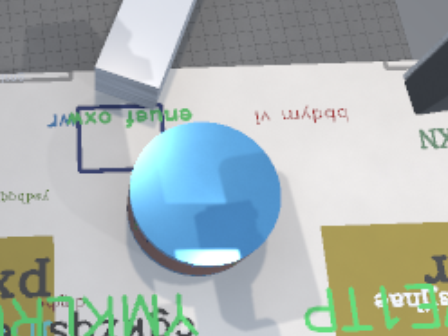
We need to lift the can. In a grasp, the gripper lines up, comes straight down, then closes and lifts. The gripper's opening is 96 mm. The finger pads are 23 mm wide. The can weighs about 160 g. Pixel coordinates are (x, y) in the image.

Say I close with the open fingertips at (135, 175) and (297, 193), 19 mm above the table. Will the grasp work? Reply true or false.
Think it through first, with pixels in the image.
Way in: a finger hits the can at (138, 158).
Answer: false
